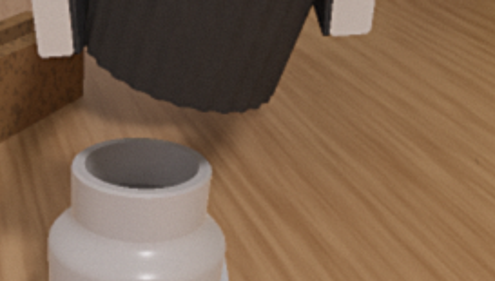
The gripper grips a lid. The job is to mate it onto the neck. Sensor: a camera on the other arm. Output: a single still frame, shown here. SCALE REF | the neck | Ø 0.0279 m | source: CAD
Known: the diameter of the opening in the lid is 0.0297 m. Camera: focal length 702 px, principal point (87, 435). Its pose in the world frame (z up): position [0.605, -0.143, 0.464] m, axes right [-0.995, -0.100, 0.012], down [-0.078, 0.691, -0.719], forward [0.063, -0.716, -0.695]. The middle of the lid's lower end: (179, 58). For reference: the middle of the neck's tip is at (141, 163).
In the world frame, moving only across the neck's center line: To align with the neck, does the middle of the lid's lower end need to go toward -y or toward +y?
-y
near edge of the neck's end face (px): (138, 193)
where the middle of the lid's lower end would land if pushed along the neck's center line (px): (168, 171)
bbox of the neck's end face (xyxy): [75, 137, 209, 193]
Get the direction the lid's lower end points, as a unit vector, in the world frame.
[0.22, -0.12, -0.97]
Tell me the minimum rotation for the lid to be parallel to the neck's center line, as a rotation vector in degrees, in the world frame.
[7, 13, 0]
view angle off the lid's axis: 68 degrees
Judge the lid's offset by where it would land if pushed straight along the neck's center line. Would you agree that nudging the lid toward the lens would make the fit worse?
Yes
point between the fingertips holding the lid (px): (196, 9)
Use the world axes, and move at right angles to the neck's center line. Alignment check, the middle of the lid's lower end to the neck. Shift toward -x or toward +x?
+x
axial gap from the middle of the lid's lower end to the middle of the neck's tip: 20.3 mm
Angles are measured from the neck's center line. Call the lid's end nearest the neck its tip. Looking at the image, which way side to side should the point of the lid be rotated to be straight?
Right
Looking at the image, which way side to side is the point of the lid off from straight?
Left
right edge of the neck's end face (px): (209, 167)
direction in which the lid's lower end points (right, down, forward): [-0.22, 0.60, 0.77]
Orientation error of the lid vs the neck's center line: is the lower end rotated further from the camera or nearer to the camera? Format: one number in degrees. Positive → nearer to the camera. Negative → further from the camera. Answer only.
-7
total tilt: 14 degrees
